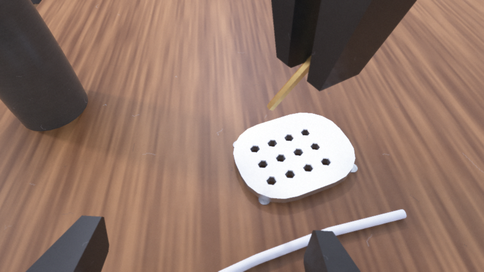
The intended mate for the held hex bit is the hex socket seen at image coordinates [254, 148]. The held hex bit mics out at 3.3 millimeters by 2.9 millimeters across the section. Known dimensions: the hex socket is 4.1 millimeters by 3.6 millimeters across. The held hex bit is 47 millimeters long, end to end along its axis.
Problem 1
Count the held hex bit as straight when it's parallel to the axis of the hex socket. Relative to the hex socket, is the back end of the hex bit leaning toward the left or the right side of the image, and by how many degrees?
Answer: Toward the right side, 28 degrees

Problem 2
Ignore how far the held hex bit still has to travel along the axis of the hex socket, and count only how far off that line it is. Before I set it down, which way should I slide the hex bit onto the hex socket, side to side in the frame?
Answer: Left

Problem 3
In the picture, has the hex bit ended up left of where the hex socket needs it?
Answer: No

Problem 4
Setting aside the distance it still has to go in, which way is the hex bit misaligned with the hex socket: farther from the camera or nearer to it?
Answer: Nearer

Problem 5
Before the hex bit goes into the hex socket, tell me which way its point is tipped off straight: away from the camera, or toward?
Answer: Away

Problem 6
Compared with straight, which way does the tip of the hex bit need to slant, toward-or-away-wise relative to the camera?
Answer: Toward the camera
